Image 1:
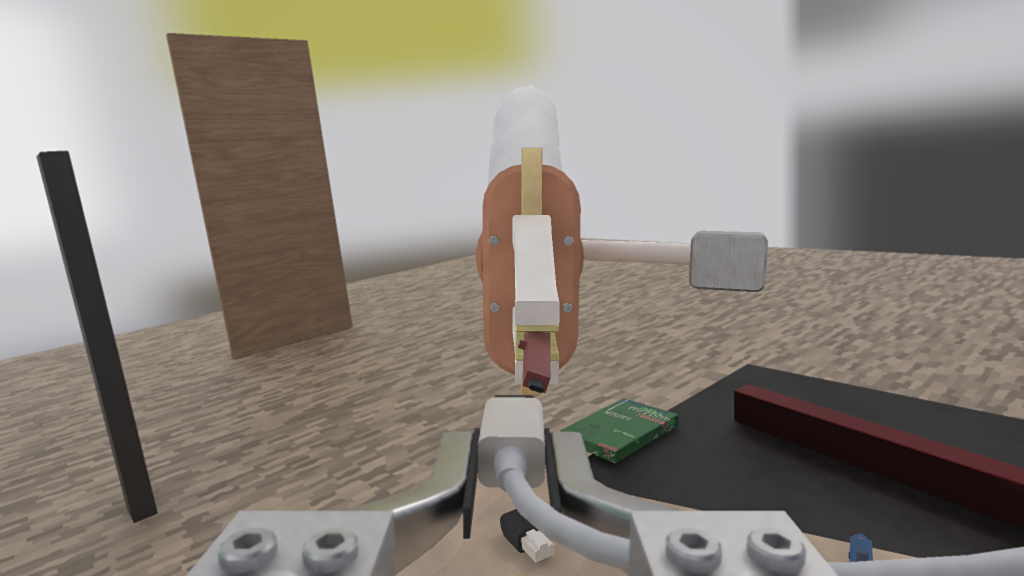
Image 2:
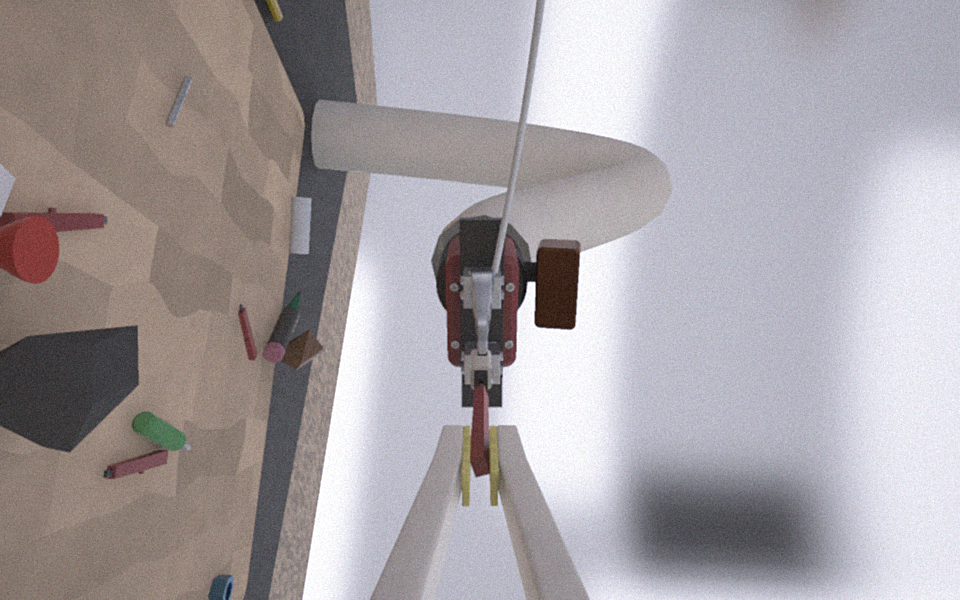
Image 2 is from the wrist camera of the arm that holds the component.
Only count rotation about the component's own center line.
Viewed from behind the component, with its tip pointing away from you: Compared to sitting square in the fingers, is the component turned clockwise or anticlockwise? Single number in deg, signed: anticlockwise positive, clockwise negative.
18
